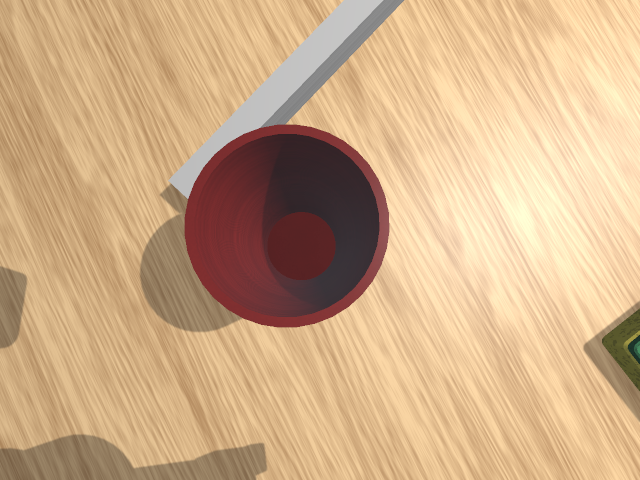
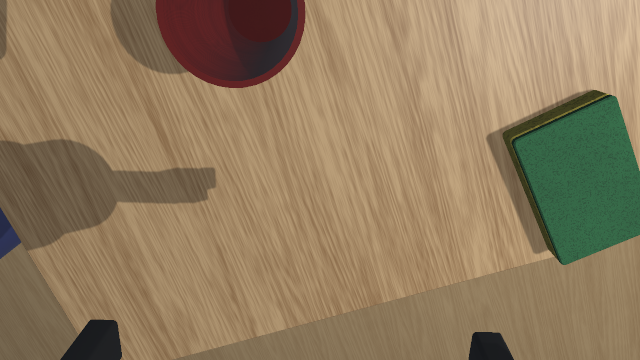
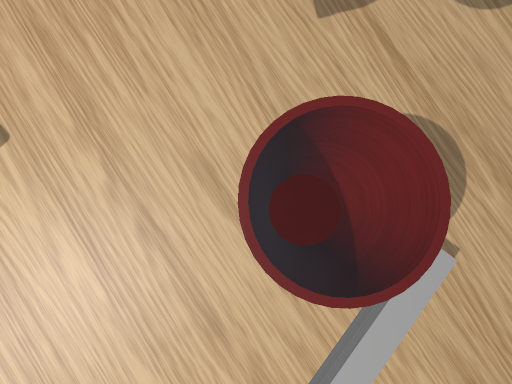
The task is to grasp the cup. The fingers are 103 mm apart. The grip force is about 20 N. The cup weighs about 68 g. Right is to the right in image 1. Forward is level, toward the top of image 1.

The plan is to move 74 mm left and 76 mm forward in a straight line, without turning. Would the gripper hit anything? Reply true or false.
false
